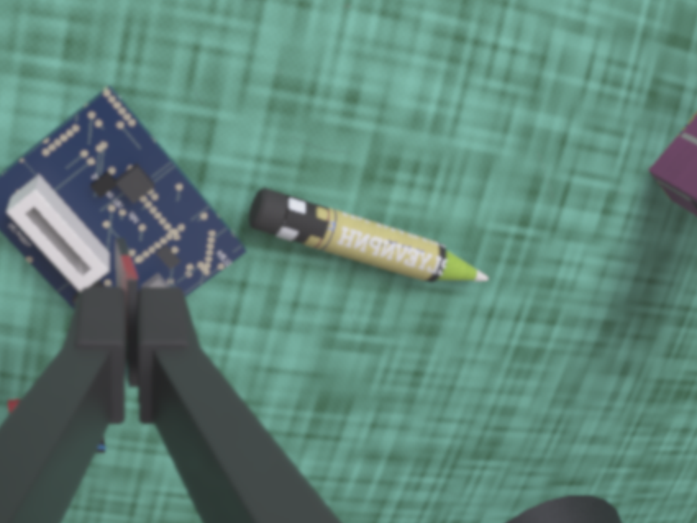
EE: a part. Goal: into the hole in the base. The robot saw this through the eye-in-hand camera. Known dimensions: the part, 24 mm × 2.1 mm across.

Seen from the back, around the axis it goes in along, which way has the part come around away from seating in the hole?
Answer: Clockwise
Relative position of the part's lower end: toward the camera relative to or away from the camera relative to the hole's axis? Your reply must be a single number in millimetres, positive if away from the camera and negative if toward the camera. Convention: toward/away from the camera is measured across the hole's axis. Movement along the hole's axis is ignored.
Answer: -9
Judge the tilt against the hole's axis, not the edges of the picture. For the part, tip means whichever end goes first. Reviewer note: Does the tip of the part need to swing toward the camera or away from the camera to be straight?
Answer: The tip needs to swing 8° toward the camera.
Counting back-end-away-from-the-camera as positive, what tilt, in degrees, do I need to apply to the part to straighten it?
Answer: 8 degrees
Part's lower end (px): (120, 286)
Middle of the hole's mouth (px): (58, 242)
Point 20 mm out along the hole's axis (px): (54, 271)
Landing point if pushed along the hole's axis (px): (118, 218)
